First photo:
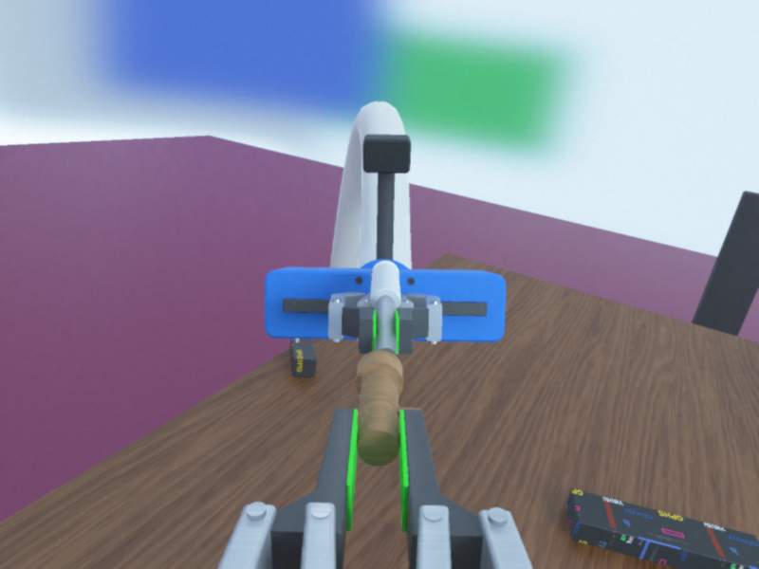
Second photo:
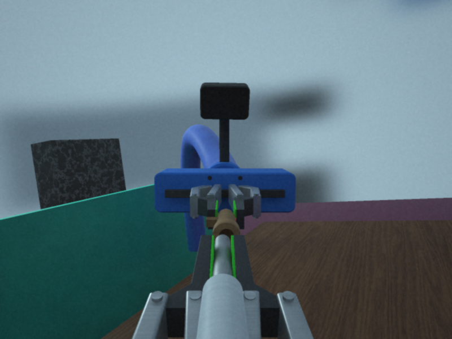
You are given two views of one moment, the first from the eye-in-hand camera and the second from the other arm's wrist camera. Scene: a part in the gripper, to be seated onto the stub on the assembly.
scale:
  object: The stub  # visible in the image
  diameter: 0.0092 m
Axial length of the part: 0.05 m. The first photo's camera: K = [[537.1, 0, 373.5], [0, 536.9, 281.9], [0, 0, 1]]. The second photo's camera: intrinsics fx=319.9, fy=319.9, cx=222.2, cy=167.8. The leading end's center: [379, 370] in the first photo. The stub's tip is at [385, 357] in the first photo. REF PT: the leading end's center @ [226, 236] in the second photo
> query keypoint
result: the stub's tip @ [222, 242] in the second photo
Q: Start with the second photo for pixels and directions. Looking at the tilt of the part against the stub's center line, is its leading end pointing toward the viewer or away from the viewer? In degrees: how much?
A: toward, 0.1°

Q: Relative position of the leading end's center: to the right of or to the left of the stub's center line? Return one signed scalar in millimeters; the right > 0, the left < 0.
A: +2.4

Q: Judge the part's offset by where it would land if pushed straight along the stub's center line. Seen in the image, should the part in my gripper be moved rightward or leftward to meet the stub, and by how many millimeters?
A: Leftward, 2.4 mm
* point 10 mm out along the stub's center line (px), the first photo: [385, 369]
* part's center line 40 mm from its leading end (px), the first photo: [378, 430]
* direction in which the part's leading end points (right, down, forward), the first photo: [0.02, -0.33, 0.94]
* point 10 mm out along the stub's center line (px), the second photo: [222, 236]
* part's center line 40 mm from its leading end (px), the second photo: [226, 220]
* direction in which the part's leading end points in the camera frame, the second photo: [0.00, 0.09, -1.00]
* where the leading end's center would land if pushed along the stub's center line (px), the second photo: [226, 242]
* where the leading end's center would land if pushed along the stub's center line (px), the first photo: [380, 357]
